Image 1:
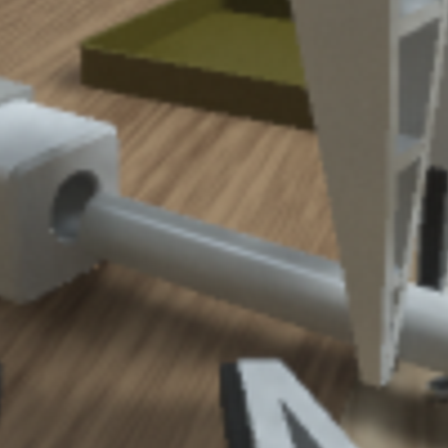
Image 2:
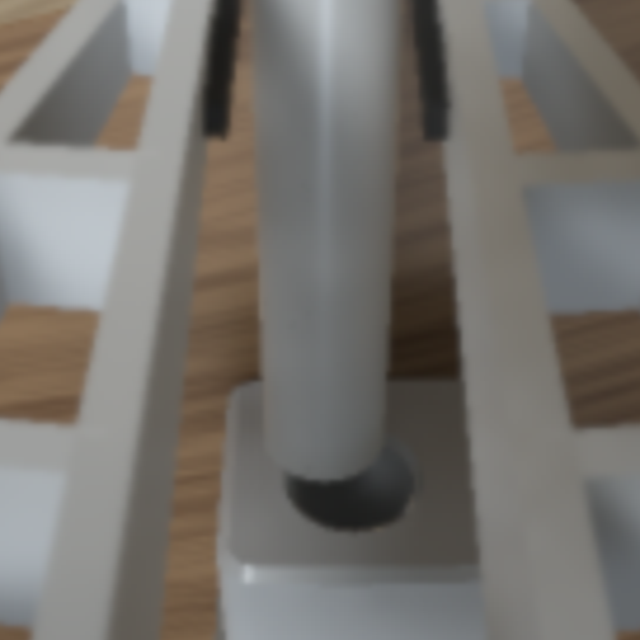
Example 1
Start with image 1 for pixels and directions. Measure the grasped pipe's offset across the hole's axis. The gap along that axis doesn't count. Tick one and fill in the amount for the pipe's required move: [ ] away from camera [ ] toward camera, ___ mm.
Toward camera, 5.8 mm

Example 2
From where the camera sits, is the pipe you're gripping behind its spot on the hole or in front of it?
Behind

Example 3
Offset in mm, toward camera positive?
-5.8 mm

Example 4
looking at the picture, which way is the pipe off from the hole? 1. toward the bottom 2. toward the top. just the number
1

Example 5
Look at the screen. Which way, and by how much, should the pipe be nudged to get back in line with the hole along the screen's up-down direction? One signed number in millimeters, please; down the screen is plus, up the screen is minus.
-2.0 mm
